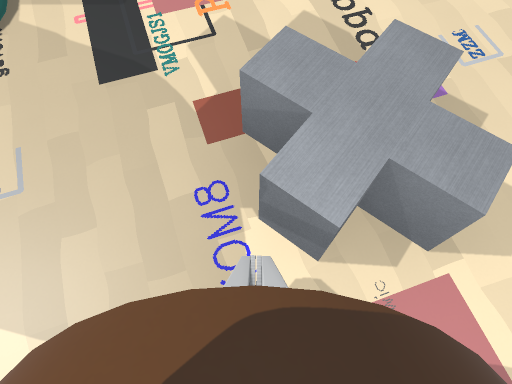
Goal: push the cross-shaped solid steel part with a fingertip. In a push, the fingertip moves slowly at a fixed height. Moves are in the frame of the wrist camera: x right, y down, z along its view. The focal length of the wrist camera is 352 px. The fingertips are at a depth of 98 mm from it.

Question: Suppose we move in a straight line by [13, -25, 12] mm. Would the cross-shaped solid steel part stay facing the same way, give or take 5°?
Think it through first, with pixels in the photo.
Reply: The push goes from [256, 266] to [296, 180].
In the photo, it goes mostly up.
The center of mass is at [356, 138]. Projected to the push's height, it's at [359, 133].
The push's line passes left of the center of mass.
Pushing up, left of the center of mass, turns it clockwise.
Answer: No.

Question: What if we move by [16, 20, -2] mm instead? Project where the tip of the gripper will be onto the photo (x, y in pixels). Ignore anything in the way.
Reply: [315, 341]
